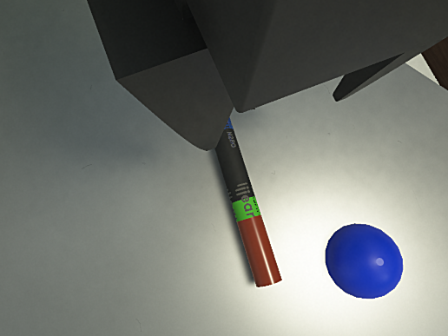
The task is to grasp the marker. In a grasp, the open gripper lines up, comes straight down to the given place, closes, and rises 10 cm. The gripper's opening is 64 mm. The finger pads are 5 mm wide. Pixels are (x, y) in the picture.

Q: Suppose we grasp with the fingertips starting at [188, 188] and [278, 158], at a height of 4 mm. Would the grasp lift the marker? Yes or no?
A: Yes
